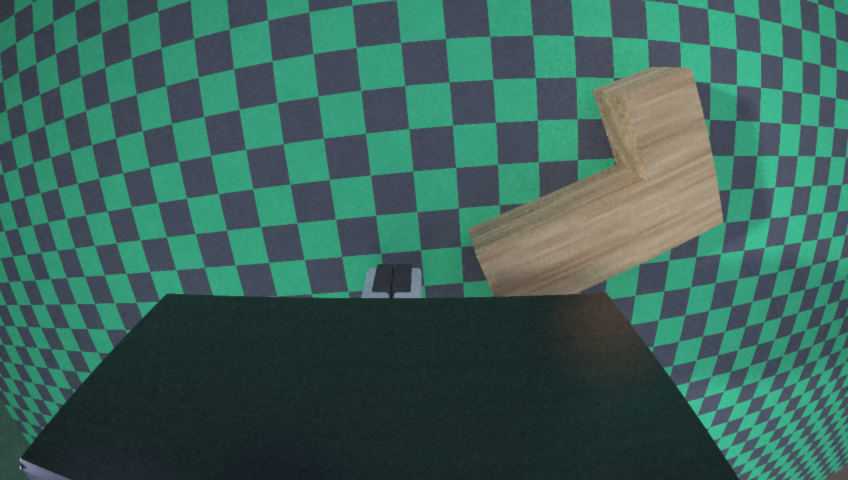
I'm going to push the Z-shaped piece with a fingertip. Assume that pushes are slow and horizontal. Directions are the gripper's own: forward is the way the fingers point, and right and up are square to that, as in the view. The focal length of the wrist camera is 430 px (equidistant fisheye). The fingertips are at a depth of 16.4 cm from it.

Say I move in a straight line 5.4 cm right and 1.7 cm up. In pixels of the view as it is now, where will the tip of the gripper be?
(536, 241)

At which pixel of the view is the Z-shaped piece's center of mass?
(600, 225)

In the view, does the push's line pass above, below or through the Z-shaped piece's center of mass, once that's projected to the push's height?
Through it

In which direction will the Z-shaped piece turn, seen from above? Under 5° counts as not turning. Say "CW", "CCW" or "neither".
neither
